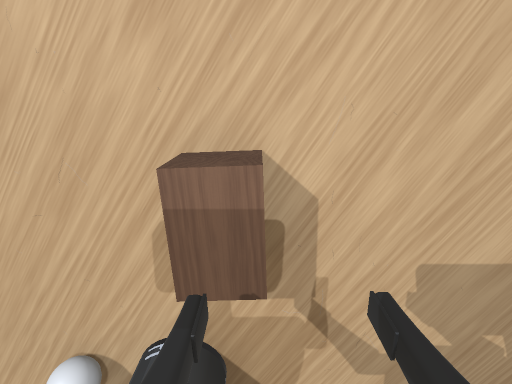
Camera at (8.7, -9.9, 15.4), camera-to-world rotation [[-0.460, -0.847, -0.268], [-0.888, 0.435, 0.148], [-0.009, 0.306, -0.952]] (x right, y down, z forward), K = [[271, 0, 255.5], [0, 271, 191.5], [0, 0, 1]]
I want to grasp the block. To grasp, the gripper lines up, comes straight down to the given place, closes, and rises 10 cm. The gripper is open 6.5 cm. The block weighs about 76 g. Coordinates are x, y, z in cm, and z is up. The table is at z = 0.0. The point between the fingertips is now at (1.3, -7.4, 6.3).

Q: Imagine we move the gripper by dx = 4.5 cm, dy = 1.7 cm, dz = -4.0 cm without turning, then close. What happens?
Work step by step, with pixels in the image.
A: Open fingertips: (149, 198) and (276, 195)
Their height above the table: 2.3 cm
Way in: clear.
The fingers overlap it by 1.8 cm from their tips.
Width at the pads: 4.5 cm
Once gripped, the pads press on it head-on.
Weight: about 76 g
Center of mass: (221, 221), 1.5 cm horizontally from the middle of where it's gripped
The pads can hold that.
Answer: It's held firmly, and lifts cleanly.

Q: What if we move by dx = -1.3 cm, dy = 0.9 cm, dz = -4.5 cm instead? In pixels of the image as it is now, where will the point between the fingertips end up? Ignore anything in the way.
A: (275, 273)

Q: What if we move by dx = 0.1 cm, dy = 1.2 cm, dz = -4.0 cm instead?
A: (259, 259)
